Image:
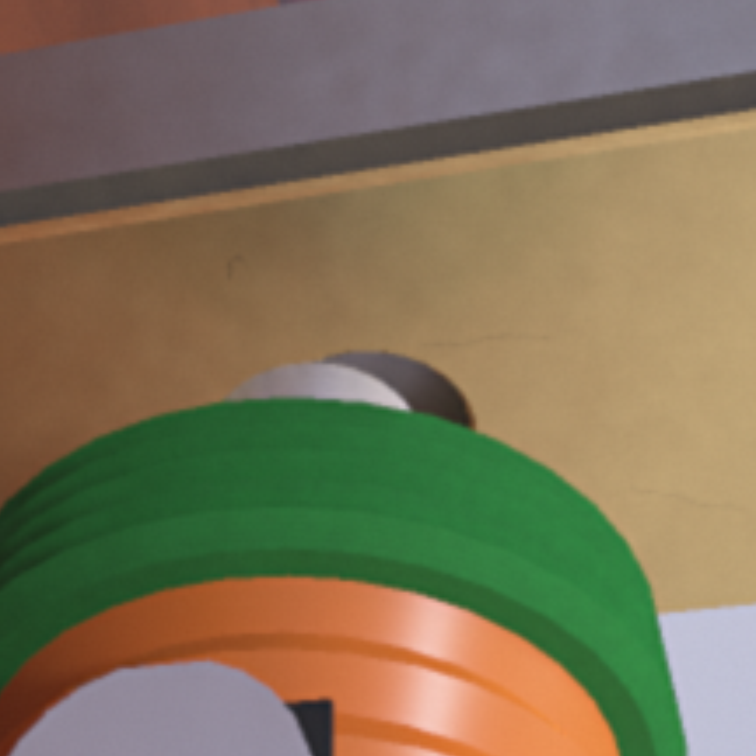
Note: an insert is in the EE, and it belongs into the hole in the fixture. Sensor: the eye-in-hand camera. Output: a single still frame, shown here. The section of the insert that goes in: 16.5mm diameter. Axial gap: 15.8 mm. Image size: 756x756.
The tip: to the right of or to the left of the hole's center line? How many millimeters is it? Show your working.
Tip at (314, 443), hole at (366, 434)
Gap along the axis ≈ 15.8 mm
Pushed straight in, it lands at (319, 313)
Its miss has a component of 48.9 px to the left
Scale that way ≈ 11.42 px/mm
Offset = 48.9 / 11.42 = 4.3 mm
Final answer: Left, 4.3 mm
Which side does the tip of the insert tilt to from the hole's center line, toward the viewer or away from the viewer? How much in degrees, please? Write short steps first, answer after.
Tip at (314, 443)
20 mm back along its center line: (305, 657)
If it were straight, that would be at (305, 664)
The difference has a component of 6.9 px toward the viewer
At about 10.02 px/mm, that's 6.9 / 10.02 = 0.7 mm
Its tail end leans asin(0.7 / 20) = 2° that way, so its tip points away from the viewer
Final answer: Away, 2 deg
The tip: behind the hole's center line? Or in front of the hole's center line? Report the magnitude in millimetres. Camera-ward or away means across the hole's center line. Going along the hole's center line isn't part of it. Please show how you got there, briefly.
Tip at (314, 443), hole at (366, 434)
Gap along the axis ≈ 15.8 mm
Pushed straight in, it lands at (319, 313)
Its miss has a component of 119.9 px toward the viewer
Scale that way ≈ 8.64 px/mm
Offset = 119.9 / 8.64 = 13.9 mm
Final answer: In front, 13.9 mm
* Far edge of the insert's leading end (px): (314, 518)
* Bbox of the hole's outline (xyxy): [264, 355, 470, 507]
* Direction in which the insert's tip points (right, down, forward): [0.04, -0.56, 0.83]
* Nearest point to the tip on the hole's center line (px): (367, 569)
